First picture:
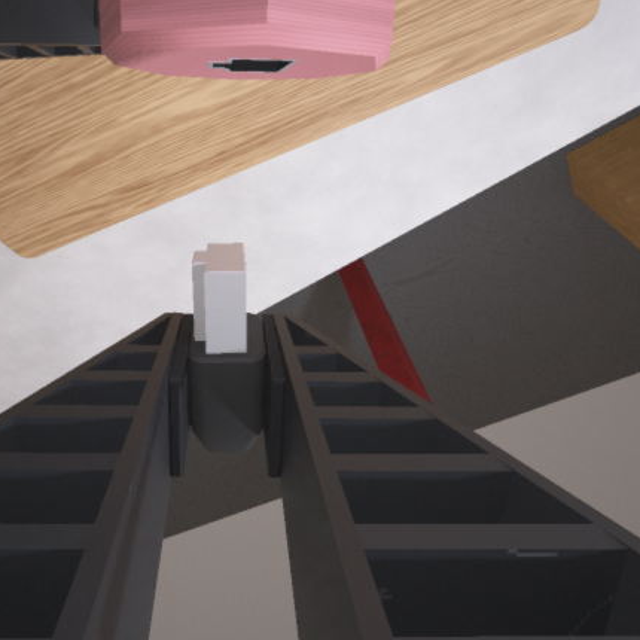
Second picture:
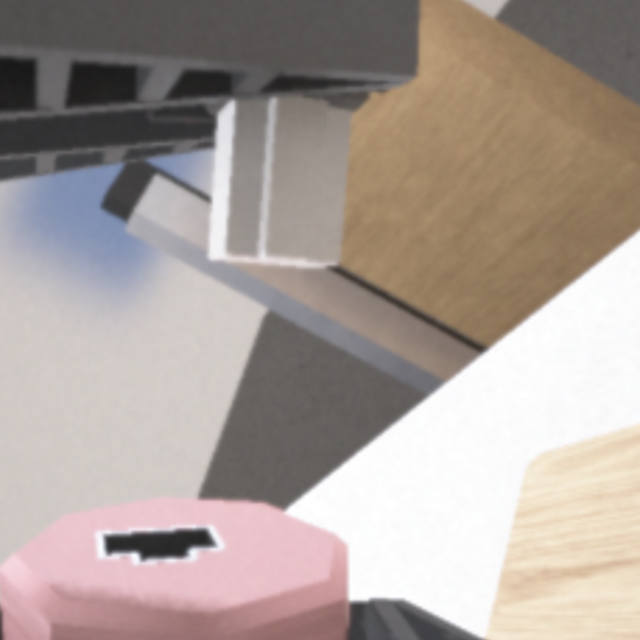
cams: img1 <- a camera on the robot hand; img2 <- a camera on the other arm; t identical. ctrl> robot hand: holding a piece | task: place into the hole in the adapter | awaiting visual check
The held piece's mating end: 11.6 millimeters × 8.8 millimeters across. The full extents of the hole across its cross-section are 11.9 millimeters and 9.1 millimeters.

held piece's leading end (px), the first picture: (225, 255)
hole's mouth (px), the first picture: (257, 66)
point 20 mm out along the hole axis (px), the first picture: (253, 220)
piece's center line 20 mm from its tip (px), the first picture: (227, 356)
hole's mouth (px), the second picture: (158, 541)
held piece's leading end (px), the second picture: (272, 262)
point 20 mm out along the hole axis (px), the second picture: (155, 354)
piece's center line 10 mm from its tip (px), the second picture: (279, 160)
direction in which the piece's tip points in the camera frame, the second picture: [-0.07, 1.00, 0.07]
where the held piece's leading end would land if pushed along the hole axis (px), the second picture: (273, 544)
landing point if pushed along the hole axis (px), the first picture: (227, 75)
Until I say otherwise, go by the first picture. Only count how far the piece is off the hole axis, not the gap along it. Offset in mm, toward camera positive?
-11 mm
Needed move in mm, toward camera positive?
11 mm
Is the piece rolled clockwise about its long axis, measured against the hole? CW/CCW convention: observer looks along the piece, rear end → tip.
no
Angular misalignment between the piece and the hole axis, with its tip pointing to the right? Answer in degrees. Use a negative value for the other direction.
-1
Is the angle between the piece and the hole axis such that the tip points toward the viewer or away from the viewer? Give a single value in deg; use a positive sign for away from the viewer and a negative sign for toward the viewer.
-5
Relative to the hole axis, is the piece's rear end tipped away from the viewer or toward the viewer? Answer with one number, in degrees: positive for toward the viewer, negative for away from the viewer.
-5
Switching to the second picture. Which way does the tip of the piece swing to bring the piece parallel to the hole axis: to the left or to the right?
right
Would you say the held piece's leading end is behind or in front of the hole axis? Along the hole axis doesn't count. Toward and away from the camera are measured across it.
in front
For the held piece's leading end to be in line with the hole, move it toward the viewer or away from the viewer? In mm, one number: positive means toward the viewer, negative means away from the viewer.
-1
